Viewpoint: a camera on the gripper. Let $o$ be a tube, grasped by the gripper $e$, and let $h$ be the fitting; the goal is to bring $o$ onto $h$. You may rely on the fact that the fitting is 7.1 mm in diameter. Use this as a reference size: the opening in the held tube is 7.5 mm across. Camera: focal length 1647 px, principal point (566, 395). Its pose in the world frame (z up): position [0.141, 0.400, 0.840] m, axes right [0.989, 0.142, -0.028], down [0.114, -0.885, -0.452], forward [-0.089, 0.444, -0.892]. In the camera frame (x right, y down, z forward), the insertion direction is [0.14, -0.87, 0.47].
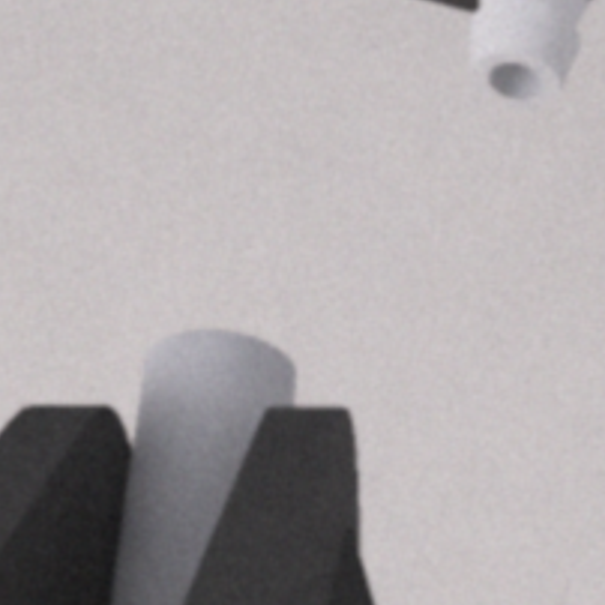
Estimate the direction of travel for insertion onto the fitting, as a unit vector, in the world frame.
[0.00, 1.00, -0.03]
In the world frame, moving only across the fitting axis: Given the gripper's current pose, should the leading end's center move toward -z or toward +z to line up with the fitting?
+z
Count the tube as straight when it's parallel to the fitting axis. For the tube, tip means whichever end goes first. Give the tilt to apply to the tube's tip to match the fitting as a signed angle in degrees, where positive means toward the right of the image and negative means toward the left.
+8°
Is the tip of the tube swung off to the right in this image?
No.
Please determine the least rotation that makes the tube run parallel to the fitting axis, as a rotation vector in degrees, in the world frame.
[0, 0, -8]
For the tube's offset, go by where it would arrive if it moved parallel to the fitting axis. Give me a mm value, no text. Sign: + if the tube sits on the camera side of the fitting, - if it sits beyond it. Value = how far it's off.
-19.3
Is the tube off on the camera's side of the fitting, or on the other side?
the other side
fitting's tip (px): (516, 81)
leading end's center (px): (221, 365)
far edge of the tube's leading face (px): (217, 399)
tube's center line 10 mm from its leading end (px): (206, 501)
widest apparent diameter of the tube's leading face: 152 px
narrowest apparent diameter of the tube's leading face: 71 px
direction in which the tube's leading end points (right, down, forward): [0.00, -0.88, 0.47]
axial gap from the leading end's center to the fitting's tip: 14.3 mm
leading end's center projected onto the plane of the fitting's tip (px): (270, 191)
